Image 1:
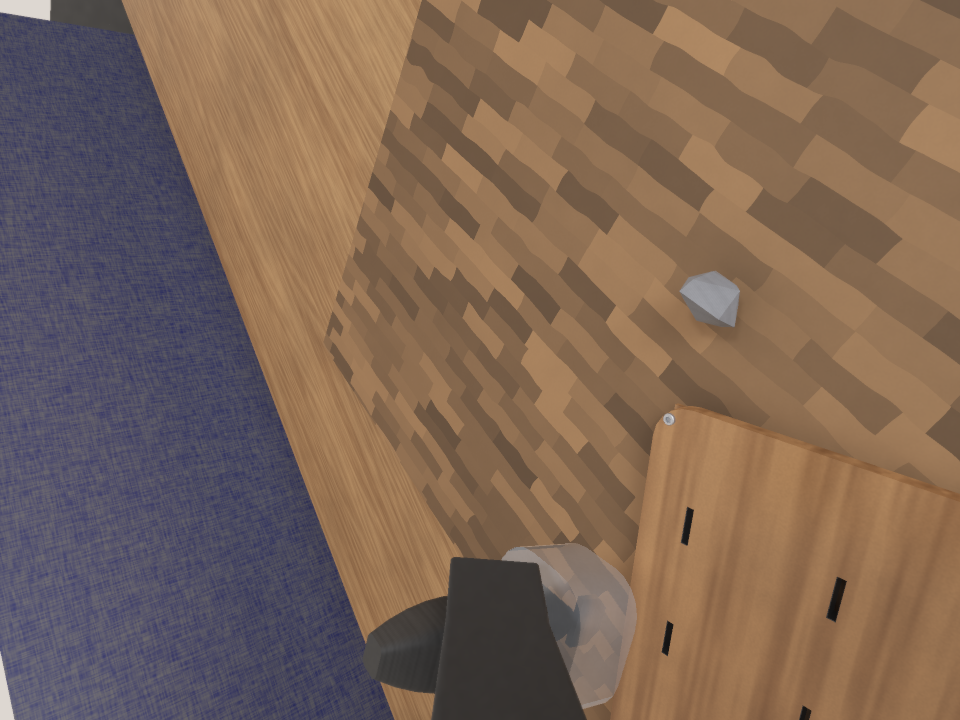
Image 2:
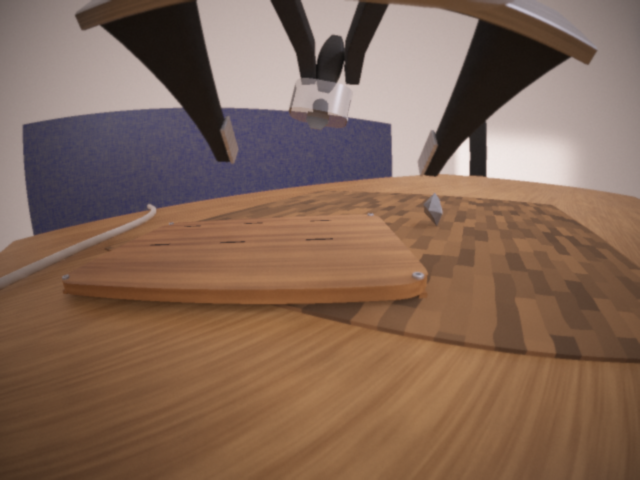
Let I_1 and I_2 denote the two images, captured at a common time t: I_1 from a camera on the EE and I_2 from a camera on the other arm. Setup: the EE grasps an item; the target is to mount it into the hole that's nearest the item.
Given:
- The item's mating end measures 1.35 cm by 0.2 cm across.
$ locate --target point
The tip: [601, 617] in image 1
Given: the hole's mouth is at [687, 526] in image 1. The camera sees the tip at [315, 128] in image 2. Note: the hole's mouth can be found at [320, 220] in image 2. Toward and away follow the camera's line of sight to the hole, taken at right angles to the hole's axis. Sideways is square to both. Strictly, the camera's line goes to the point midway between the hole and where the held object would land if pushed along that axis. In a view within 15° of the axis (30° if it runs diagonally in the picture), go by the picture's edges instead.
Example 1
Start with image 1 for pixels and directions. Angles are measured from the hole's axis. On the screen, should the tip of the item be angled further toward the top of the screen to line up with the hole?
Yes
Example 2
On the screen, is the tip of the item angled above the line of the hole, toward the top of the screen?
No
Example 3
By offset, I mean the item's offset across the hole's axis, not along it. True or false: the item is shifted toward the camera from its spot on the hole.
True
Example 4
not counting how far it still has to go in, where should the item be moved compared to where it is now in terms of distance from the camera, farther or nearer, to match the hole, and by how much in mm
farther, 5.6 mm
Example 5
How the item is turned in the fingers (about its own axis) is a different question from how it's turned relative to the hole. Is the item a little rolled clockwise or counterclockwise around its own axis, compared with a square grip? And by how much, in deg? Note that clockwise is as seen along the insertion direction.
1° counterclockwise
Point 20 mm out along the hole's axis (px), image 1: [653, 546]
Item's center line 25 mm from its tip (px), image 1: [530, 629]
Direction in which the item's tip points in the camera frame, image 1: [0.81, 0.11, 0.58]
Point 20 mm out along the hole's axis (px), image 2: [319, 190]
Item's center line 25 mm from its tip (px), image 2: [323, 92]
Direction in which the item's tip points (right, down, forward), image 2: [-0.20, 0.97, 0.11]
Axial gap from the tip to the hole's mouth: 59.8 mm
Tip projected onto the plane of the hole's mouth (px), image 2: [319, 223]
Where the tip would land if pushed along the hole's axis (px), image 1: [714, 542]
